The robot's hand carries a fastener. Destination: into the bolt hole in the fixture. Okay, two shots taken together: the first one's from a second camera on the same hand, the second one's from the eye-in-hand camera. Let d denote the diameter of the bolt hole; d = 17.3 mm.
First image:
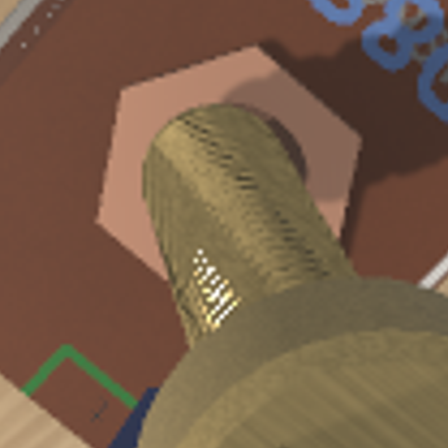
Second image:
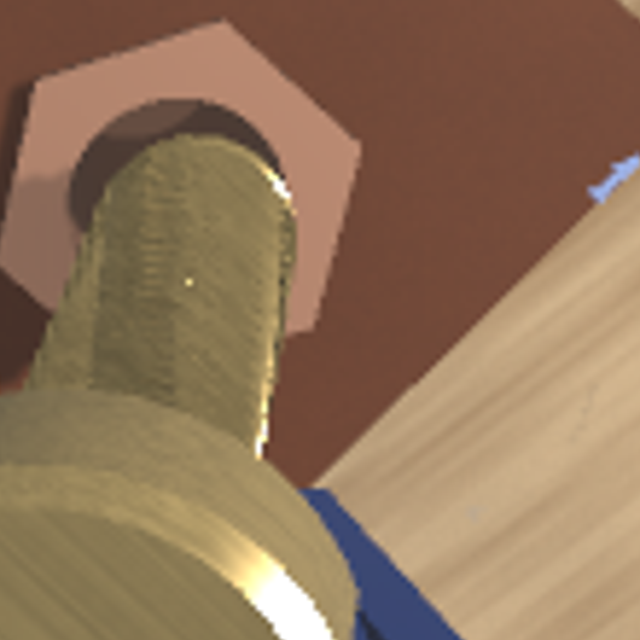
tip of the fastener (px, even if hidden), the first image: (213, 173)
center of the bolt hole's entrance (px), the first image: (227, 180)
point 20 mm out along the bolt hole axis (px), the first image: (219, 236)
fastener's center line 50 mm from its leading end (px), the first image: (280, 328)
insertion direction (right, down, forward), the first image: [0.04, -0.34, 0.94]
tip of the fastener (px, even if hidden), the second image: (197, 230)
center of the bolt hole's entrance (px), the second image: (176, 205)
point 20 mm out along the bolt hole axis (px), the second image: (198, 277)
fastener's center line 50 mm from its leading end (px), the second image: (134, 448)
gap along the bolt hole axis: 0.0022 m
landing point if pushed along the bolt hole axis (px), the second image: (194, 223)
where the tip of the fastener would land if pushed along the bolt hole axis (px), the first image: (214, 168)
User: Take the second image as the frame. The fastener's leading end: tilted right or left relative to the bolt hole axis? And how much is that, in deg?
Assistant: right, 9°
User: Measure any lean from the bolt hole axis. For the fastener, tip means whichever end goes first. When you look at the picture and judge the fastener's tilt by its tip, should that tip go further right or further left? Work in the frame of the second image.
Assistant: The tip should go further left.
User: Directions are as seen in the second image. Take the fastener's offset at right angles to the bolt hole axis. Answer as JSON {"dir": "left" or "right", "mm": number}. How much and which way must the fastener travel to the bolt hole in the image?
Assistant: {"dir": "left", "mm": 0.9}
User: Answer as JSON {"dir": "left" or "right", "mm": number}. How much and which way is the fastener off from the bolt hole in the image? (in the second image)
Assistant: {"dir": "right", "mm": 0.9}
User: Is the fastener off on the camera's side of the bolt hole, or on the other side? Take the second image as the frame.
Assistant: the other side
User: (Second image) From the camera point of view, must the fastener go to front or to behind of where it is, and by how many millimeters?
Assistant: To front, 1.8 mm
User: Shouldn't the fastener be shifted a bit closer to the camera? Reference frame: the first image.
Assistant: No
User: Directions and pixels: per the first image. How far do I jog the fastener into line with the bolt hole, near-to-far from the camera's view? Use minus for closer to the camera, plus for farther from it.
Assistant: +1.2 mm
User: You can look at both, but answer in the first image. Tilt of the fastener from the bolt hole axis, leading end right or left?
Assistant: left
